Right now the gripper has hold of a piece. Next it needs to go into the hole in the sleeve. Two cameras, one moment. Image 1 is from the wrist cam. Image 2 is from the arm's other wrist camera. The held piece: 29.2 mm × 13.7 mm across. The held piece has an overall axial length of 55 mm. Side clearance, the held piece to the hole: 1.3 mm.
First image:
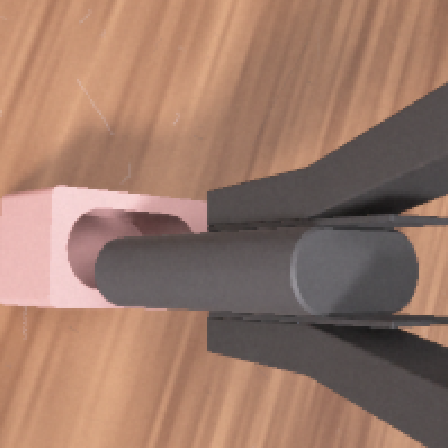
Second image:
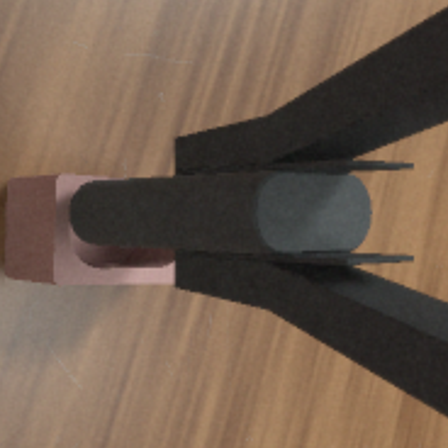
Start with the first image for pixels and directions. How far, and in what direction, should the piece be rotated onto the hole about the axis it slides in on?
2 degrees clockwise
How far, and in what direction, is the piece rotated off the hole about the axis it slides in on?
2 degrees counterclockwise
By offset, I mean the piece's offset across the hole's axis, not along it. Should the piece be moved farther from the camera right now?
No
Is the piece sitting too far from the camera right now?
Yes
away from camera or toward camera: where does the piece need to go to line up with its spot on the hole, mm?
toward camera, 3 mm
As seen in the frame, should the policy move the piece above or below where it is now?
Above
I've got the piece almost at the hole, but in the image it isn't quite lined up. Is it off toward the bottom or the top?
bottom
